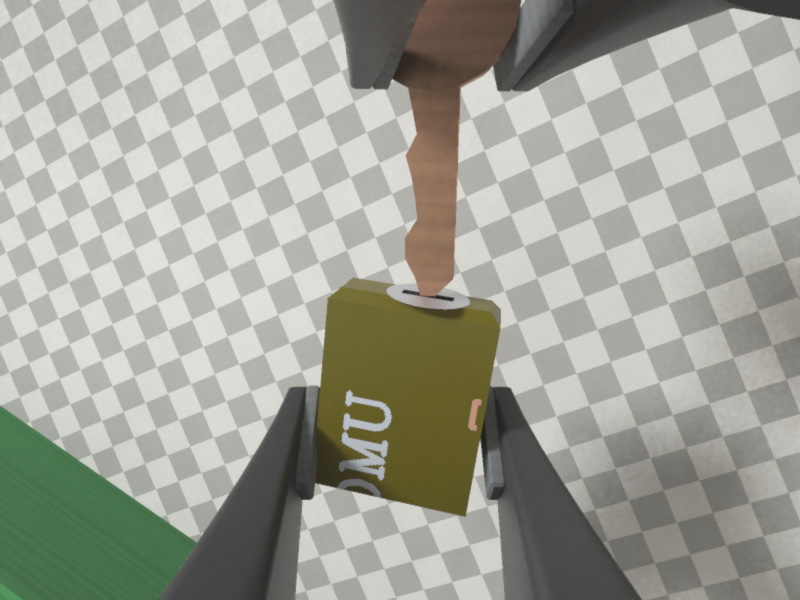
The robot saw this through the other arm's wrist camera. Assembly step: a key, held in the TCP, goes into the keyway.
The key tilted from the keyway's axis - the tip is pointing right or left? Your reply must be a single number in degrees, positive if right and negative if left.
+6
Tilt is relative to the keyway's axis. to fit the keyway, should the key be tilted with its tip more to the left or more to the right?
left
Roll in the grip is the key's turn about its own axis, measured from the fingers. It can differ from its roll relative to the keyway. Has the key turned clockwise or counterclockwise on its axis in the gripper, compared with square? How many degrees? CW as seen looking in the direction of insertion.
Clockwise, 27°
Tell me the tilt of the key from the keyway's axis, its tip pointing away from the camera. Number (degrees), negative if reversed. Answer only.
0
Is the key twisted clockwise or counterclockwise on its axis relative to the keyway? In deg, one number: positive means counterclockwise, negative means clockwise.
0
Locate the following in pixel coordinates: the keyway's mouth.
(428, 295)
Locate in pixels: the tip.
(428, 294)
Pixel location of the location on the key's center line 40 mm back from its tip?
(434, 36)
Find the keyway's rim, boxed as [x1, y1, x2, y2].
[401, 289, 454, 302]
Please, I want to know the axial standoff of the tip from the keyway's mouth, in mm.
0.2 mm
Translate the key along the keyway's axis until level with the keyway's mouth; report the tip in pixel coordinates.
(428, 295)
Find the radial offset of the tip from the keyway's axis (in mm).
0.0 mm
